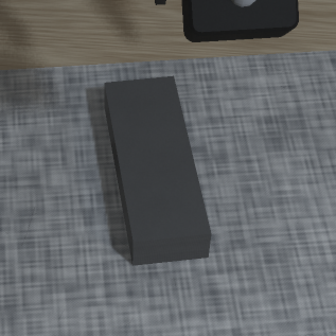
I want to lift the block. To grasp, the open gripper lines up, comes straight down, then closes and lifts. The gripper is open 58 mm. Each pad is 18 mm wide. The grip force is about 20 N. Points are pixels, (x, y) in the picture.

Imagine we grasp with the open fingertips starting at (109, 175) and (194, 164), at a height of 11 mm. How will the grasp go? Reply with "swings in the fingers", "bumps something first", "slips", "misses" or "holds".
holds
